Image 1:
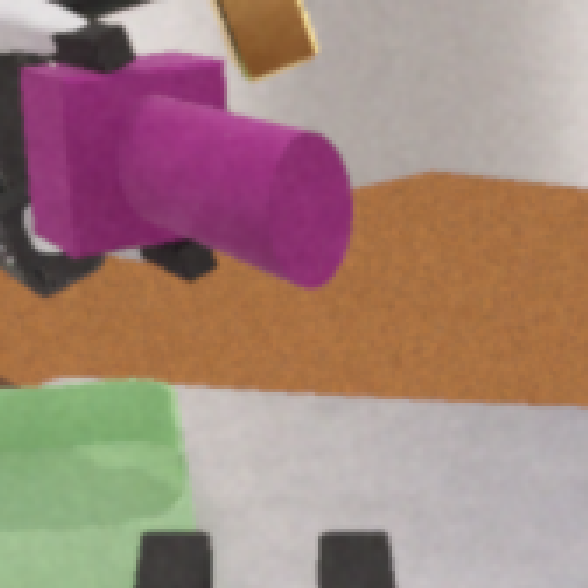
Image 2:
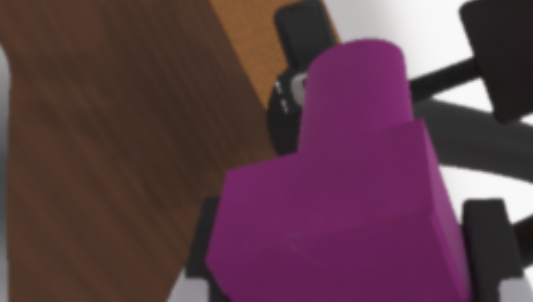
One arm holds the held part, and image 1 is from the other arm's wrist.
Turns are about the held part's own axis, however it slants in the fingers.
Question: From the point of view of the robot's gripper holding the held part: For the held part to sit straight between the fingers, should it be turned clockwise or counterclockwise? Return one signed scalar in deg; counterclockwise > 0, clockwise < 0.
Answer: -19

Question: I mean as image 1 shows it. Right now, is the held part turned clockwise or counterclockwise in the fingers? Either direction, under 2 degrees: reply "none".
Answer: Clockwise
